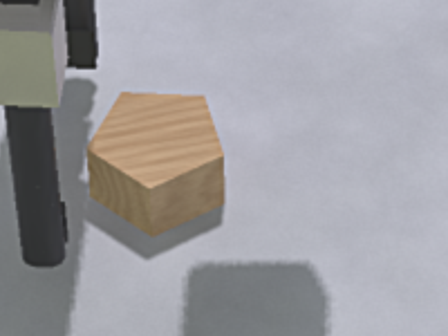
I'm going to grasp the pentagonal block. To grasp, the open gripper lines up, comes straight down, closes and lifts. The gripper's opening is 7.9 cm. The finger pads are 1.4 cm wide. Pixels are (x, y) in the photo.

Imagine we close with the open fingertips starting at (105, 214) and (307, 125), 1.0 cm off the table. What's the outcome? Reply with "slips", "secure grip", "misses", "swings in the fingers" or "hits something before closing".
secure grip
